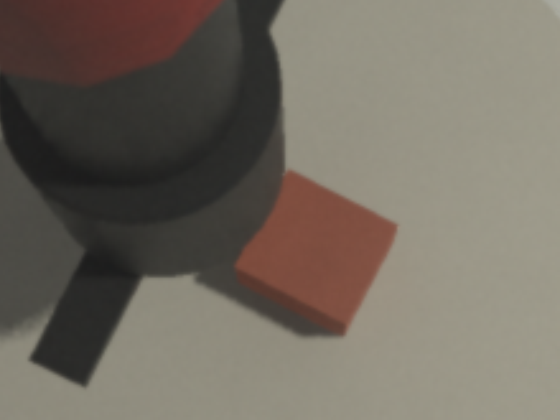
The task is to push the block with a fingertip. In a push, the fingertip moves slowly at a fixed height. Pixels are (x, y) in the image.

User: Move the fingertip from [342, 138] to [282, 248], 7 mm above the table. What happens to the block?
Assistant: It slides, and turns counterclockwise by about 30° (seen from above).
